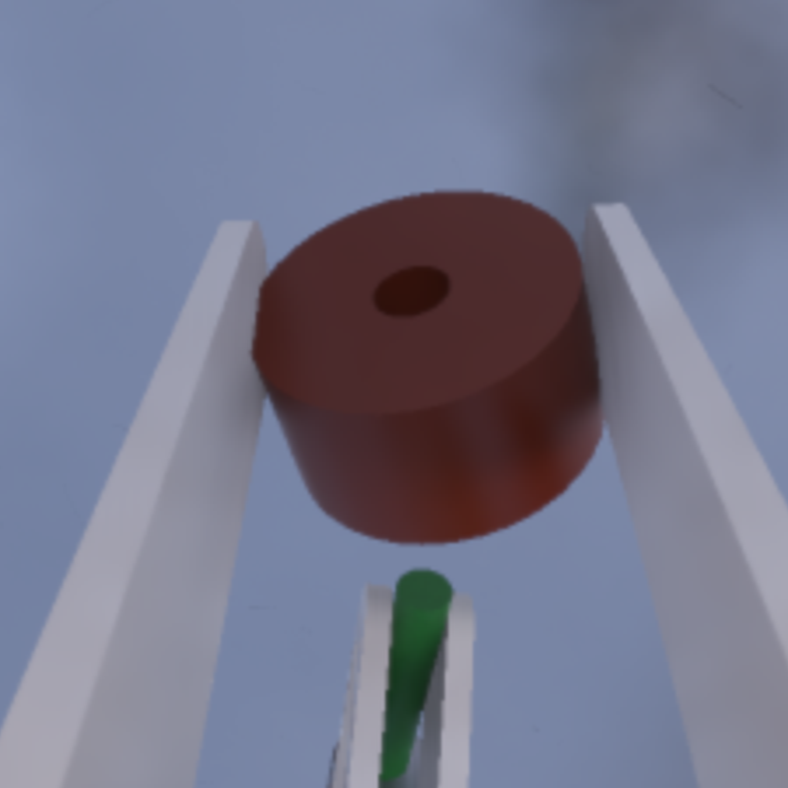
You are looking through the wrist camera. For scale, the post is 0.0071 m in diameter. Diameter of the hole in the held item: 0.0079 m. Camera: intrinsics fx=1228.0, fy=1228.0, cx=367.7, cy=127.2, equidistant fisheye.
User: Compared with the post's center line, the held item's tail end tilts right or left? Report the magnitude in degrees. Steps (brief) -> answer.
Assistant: Leading end at (449, 424)
10 mm back along its center line: (430, 358)
If it were straight, that would be at (465, 351)
The difference has a component of 32.0 px left
At about 9.61 px/mm, that's 32.0 / 9.61 = 3.3 mm
Its tail end leans asin(3.3 / 10) = 19° that way, so its leading end points right
Final answer: Left, 19 degrees
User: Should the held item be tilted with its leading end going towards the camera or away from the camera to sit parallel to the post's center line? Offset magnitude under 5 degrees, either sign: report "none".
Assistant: Towards
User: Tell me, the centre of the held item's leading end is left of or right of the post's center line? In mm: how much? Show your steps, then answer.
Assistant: Leading end at (449, 424), post at (424, 589)
Gap along the axis ≈ 27.7 mm
Pushed straight on, it lands at (412, 594)
Its miss has a component of 10.6 px left
Scale that way ≈ 8.15 px/mm
Offset = 10.6 / 8.15 = 1.3 mm
Final answer: Left, 1.3 mm
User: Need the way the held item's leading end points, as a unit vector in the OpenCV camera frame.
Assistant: [0.24, 0.84, 0.49]
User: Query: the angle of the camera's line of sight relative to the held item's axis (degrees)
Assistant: 46 degrees
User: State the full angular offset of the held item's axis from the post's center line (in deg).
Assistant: 21 degrees
